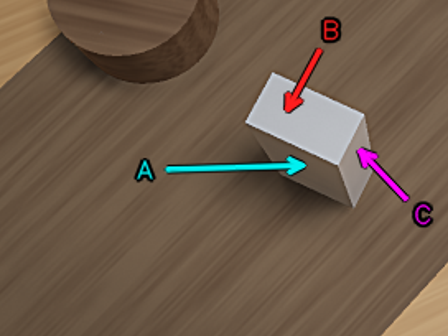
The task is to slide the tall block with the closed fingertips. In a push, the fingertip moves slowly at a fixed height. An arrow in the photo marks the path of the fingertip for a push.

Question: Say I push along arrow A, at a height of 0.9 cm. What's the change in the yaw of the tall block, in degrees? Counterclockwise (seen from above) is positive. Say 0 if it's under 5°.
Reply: 0
